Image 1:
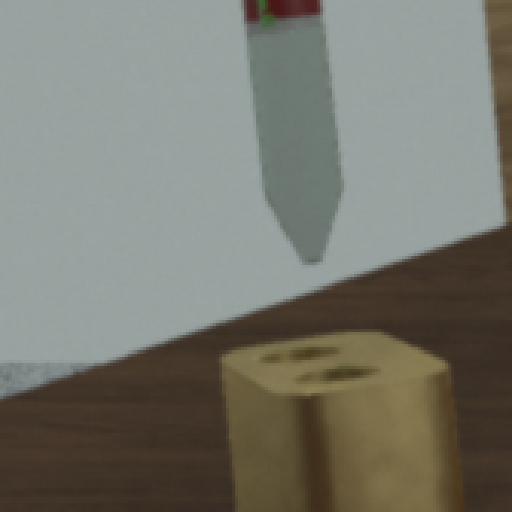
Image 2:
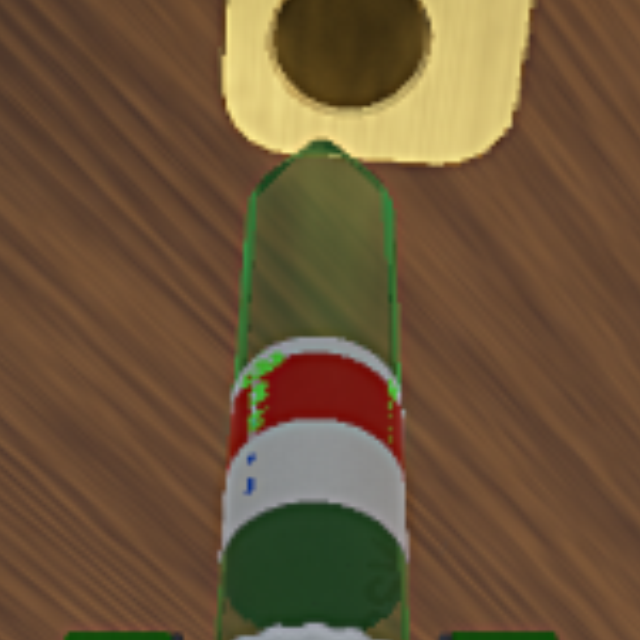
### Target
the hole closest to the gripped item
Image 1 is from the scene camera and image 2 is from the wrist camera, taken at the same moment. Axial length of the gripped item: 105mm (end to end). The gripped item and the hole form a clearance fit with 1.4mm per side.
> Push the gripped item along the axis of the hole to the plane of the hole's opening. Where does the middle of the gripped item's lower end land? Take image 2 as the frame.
[320, 57]
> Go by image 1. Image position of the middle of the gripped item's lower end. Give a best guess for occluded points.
[312, 262]
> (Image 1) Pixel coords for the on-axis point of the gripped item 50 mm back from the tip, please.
[286, 39]
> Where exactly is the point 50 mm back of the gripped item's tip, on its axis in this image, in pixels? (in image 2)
[317, 394]
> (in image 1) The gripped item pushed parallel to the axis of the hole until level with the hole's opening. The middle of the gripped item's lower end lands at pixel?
[324, 376]
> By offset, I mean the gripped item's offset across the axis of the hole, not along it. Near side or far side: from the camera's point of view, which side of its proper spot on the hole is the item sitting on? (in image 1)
Near side
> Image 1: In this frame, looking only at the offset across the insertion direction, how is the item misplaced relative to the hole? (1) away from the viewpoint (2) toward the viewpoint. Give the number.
2
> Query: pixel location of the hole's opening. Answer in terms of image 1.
[336, 372]
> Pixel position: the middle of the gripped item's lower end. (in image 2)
[321, 154]
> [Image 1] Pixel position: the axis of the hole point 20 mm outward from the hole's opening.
[327, 283]
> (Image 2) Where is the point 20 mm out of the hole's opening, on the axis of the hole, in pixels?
[351, 115]
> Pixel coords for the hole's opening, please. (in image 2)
[349, 42]
